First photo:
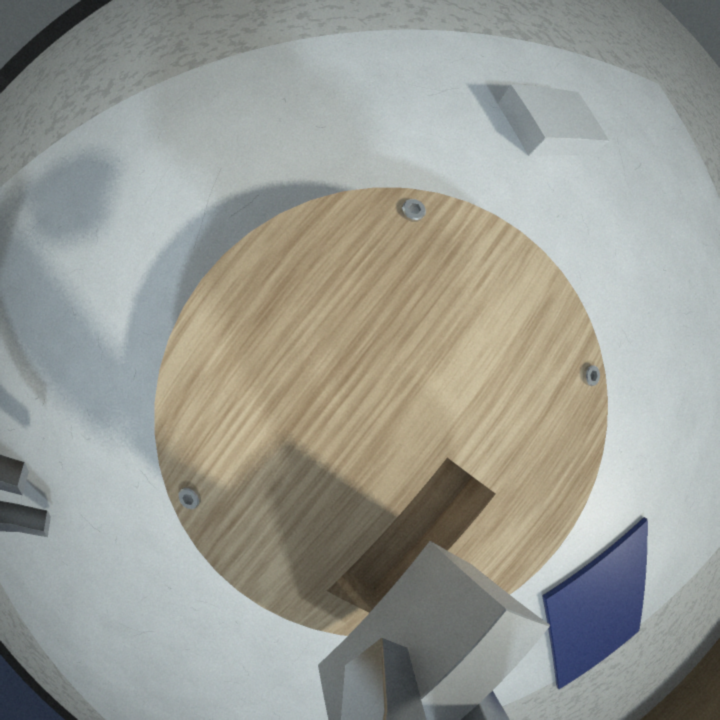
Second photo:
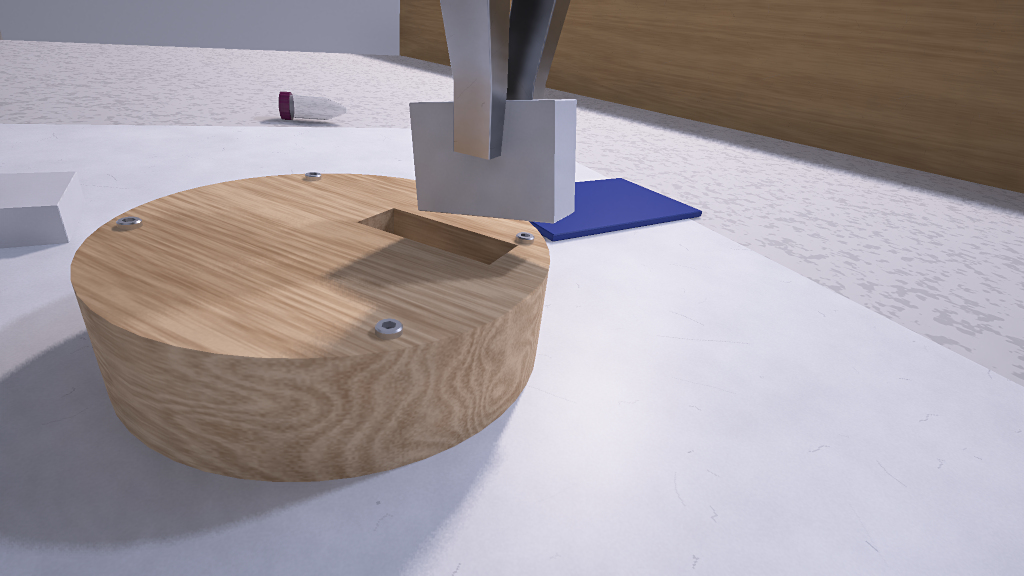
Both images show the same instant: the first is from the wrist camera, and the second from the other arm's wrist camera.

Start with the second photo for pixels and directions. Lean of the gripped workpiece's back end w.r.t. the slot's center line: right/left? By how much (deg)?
Left, 6.6°

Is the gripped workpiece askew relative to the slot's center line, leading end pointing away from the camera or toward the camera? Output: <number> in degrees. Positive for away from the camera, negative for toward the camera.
-7.6

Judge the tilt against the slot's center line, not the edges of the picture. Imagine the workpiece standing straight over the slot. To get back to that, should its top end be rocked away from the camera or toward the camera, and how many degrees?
Toward the camera, 7.6 degrees.

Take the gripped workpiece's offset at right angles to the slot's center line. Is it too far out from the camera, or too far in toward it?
Too far in toward the camera, 3.2 mm.

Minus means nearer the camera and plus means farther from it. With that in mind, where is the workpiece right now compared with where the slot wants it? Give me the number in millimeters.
-3.2 mm

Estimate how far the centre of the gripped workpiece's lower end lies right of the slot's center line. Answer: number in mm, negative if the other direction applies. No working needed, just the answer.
19.4

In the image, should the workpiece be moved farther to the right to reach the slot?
No

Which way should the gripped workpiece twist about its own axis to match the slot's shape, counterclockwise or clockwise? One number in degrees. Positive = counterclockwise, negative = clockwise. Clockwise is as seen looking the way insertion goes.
0.0

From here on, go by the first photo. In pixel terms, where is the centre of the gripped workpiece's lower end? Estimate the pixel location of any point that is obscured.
(395, 619)

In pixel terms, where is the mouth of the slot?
(411, 548)

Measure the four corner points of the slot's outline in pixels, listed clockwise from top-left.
(447, 457), (496, 493), (379, 617), (326, 590)

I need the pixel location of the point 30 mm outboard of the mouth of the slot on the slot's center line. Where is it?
(439, 614)

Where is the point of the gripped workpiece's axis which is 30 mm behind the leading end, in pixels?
(436, 690)

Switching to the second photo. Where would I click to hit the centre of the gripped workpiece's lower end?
(494, 211)

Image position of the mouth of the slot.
(436, 233)

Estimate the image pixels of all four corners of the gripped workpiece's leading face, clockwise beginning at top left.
(418, 210), (446, 201), (574, 212), (554, 223)

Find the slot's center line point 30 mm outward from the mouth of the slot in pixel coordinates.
(440, 147)

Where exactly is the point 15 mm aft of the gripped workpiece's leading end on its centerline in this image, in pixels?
(493, 166)

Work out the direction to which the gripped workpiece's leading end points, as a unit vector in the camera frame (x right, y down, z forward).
[0.02, 0.94, 0.35]

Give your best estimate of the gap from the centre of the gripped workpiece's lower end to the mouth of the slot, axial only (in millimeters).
10.9 mm

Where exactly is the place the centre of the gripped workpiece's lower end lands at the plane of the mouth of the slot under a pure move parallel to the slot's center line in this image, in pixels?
(491, 241)

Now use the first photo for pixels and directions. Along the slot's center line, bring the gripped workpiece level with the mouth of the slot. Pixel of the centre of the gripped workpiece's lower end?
(389, 597)

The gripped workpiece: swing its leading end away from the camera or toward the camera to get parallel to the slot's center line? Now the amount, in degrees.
Toward, 3.2°

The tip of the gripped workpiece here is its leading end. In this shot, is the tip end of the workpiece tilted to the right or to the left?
It's tilted to the left.

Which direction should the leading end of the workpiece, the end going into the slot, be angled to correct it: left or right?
right

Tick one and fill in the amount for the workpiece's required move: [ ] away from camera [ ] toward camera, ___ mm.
Toward camera, 16.6 mm
